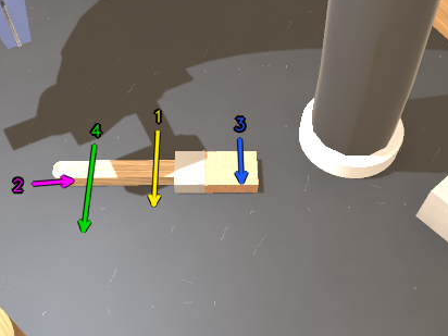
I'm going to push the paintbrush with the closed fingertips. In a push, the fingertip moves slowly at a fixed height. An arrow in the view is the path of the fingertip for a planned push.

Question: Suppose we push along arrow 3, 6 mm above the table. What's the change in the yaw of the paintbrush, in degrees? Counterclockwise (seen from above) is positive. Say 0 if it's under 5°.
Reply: -20
